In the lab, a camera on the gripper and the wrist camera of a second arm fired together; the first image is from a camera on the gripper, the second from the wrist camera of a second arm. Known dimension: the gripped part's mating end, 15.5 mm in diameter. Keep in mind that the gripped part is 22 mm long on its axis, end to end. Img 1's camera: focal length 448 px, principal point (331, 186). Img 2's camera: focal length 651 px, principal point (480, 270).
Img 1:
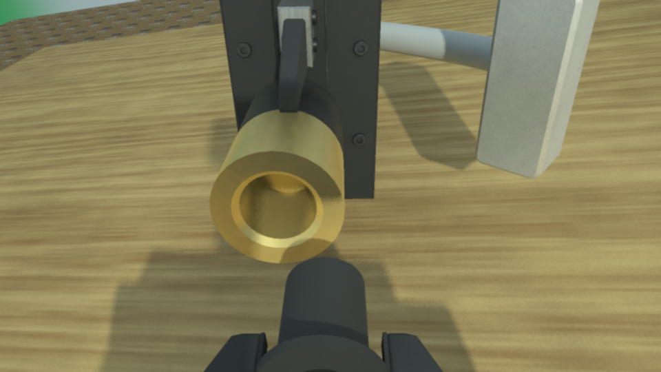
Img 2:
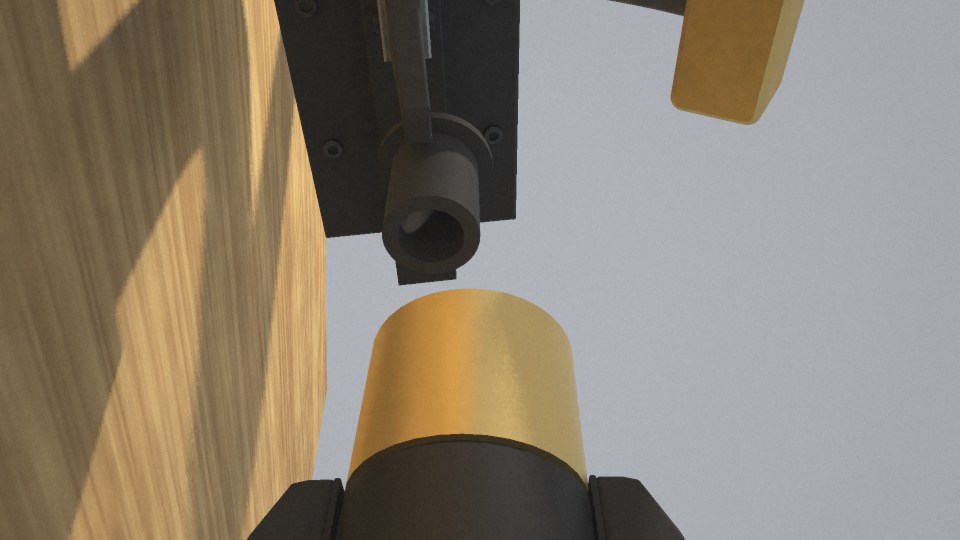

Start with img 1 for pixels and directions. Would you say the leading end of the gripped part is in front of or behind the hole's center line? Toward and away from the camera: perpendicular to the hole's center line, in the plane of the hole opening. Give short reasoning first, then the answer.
Img 1: leading end at (325, 286), hole at (277, 211)
Img 2: leading end at (431, 236), hole at (472, 362)
Let g be the gap along the axis, d the offset away from img 1's camera, and s the offset to the right in img 1
s ≈ 11.7 mm
In img 1 it looks 12.6 mm out along the axis: 0.57 g + 0.82 d - 0.08 s = 12.6
In img 2 it looks 19.4 mm out along the axis: 0.75 g - 0.13 d + 0.65 s = 19.4
Solving: g = 16.6 mm, d = 5.0 mm
Answer: Behind
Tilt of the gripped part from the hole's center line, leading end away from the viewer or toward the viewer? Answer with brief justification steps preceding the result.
Leading end at (325, 286)
10 mm back along its center line: (323, 328)
If it were straight, that would be at (323, 326)
The difference has a component of 1.6 px away from the viewer
At about 3.95 px/mm, that's 1.6 / 3.95 = 0.4 mm
Its back end leans asin(0.4 / 10) = 2° that way, so its leading end points toward the viewer
Answer: Toward
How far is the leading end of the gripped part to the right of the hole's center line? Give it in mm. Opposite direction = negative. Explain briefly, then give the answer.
Leading end at (325, 286), hole at (277, 211)
Gap along the axis ≈ 16.6 mm
Pushed straight in, it lands at (327, 235)
Its miss has a component of 52.3 px to the right
Scale that way ≈ 4.46 px/mm
Offset = 52.3 / 4.46 = 11.7 mm
Answer: 11.7
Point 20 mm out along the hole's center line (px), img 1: (264, 272)
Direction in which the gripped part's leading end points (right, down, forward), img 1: [0.01, -0.55, 0.84]
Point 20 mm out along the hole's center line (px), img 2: (475, 274)
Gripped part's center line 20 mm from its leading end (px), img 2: (435, 169)
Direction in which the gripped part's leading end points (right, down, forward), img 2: [0.02, 0.65, -0.76]
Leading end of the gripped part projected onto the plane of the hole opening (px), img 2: (422, 309)
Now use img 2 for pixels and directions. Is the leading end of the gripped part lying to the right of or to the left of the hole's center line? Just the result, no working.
Left
